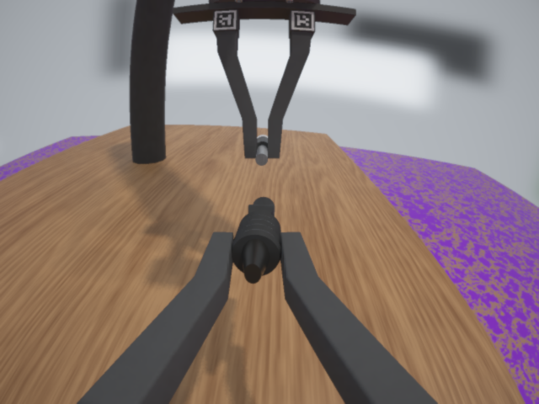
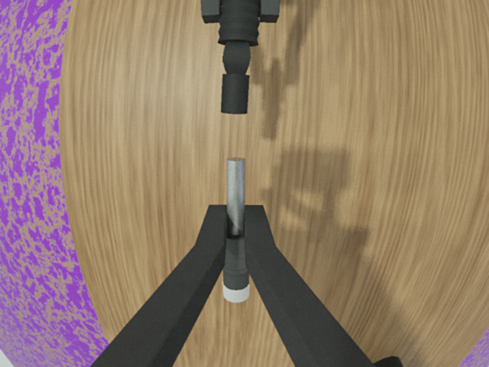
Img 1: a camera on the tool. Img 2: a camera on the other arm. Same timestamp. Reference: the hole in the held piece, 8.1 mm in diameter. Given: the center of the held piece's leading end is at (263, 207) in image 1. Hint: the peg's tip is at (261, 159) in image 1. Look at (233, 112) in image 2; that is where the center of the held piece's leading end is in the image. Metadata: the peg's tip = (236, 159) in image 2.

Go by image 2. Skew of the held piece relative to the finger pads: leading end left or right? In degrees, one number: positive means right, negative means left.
-4

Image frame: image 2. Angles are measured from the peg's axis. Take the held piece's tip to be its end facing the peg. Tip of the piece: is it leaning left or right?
Left.

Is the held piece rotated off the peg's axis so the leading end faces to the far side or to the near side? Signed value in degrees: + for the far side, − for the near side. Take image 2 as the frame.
5

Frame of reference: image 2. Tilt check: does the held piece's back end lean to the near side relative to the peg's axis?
yes

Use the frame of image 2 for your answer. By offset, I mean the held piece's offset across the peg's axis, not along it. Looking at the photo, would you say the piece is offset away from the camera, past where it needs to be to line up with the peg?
Yes

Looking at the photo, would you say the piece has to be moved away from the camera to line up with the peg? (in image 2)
No

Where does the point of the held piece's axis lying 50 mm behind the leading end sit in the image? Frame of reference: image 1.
(256, 247)

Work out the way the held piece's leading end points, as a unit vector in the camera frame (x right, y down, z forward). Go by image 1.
[0.03, -0.29, 0.96]

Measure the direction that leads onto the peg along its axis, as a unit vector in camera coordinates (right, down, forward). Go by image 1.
[-0.01, -0.37, 0.93]

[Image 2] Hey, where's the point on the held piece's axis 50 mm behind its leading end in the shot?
(240, 10)

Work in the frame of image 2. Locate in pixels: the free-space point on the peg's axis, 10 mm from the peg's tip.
(236, 133)

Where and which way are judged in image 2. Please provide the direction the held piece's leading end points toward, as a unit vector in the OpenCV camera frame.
[-0.06, 0.92, 0.38]

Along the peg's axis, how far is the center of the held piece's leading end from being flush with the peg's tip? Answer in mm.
17 mm

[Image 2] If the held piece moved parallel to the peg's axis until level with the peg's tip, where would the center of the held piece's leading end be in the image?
(233, 148)

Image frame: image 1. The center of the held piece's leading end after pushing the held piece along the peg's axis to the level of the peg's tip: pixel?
(263, 196)

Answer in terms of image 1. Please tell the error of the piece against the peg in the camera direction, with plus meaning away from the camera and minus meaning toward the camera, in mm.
+23 mm

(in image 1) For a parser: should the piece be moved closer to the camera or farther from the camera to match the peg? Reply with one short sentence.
It should be moved closer to the camera.

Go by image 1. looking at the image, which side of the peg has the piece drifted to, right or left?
right

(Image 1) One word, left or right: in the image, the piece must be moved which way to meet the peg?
left

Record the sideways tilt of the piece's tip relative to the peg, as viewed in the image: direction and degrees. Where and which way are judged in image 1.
Right, 3°

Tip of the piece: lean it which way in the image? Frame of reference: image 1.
Left
